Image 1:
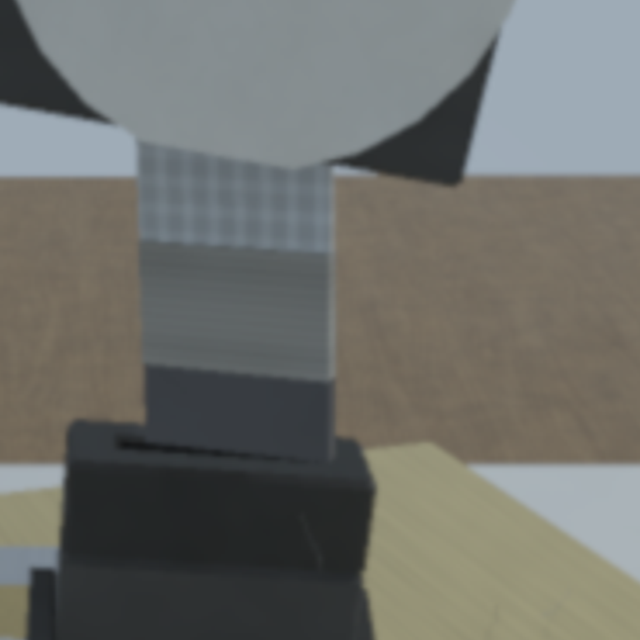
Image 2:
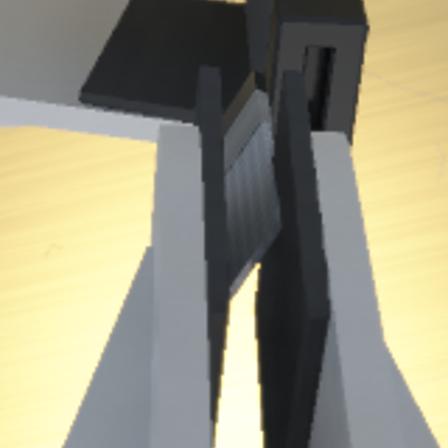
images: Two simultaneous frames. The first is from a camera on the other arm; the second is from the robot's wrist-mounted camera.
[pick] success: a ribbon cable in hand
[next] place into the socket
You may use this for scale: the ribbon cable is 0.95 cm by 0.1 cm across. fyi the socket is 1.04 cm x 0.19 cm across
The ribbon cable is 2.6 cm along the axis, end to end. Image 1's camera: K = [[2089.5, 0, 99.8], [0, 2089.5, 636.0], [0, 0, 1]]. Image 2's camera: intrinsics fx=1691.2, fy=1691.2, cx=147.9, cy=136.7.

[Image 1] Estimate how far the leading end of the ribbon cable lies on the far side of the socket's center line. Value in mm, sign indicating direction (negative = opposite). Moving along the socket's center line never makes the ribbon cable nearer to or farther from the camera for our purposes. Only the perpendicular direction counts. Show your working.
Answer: Image 1: leading end at [239, 448], socket at [219, 448]
Image 2: leading end at [228, 119], socket at [313, 104]
Let g be the gap along the axis, d the offset away from image 1's camera, and s the offset to the right in image 1
s ≈ 1.0 mm
In image 1 it looks 0.1 mm out along the axis: 0.95 g + 0.32 d = 0.1
In image 2 it looks -6.9 mm across the axis (right is positive): 0.94 d - 0.33 s = -6.9
Solving: g = 2.5 mm, d = -7.0 mm
Answer: -7.0
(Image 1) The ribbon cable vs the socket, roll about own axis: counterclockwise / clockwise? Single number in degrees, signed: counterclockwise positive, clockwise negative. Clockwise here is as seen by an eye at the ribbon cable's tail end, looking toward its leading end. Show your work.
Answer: Across its leading end, its midline runs from [150, 438] to [332, 459]
Matched to the socket, that would run from [141, 453] to [337, 444]
So it's rolled about 27° clockwise
Answer: -27
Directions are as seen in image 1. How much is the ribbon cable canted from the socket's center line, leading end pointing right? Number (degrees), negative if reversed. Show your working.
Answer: Leading end at [239, 448]
10 mm back along its center line: [235, 245]
If it were straight, that would be at [261, 245]
The difference has a component of 26.1 px left
At about 21.56 px/mm, that's 26.1 / 21.56 = 1.2 mm
Its tail end leans asin(1.2 / 10) = 7° that way, so its leading end points right
Answer: 7
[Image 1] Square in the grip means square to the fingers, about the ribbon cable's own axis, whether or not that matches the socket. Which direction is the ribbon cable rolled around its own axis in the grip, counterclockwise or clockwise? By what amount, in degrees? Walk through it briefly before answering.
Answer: Across its leading end, its midline runs from [150, 438] to [332, 459]
Square in the fingers, that would run from [141, 453] to [337, 444]
So it's rolled about 27° clockwise
Answer: 27 deg clockwise
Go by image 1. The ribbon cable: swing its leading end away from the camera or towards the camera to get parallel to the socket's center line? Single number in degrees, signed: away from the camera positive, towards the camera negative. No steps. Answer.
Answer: -1
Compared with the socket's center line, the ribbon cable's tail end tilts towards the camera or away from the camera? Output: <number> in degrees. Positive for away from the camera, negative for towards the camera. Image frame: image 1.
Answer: -1
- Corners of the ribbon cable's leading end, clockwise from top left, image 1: [145, 441], [154, 435], [336, 455], [328, 463]
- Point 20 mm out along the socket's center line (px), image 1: [260, 54]
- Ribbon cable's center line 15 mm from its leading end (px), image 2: [236, 203]
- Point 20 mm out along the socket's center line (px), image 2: [334, 246]
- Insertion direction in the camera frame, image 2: [0.01, -0.53, 0.85]
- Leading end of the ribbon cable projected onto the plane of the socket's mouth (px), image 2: [227, 103]
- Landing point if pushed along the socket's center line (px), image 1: [234, 496]
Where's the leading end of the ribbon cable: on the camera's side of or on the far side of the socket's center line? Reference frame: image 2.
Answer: Camera's side
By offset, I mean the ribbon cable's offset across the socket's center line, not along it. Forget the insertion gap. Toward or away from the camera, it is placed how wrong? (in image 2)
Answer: Too much toward the camera
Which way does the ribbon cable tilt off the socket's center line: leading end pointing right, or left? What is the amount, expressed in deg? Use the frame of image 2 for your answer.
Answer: 1 deg left
